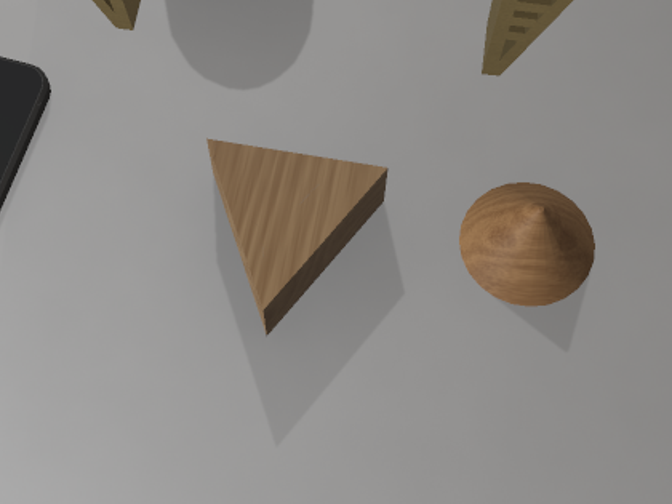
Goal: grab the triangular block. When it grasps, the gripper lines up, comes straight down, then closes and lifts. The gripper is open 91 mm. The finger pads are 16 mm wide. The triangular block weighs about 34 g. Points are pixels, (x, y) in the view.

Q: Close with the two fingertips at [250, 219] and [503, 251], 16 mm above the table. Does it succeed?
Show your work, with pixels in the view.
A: Way in: a finger hits the triangular block at [244, 226].
Answer: No.
